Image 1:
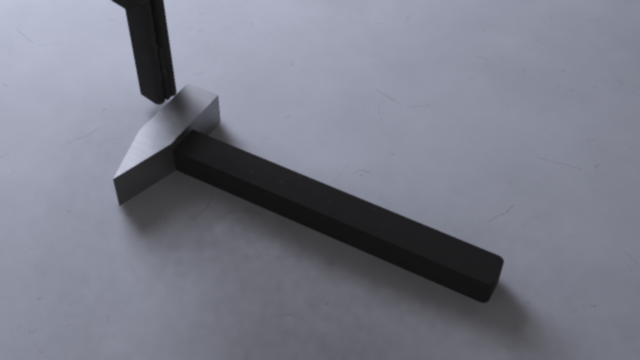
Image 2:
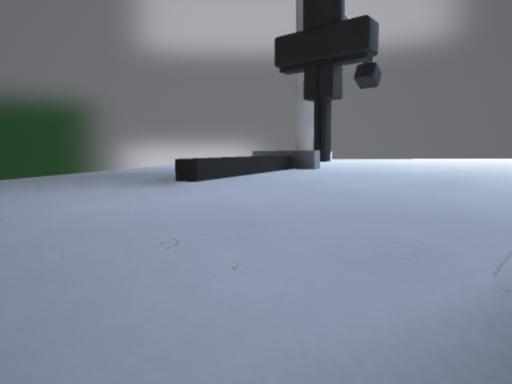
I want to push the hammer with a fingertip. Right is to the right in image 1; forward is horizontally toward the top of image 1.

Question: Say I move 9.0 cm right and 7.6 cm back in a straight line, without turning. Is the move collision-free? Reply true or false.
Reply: false
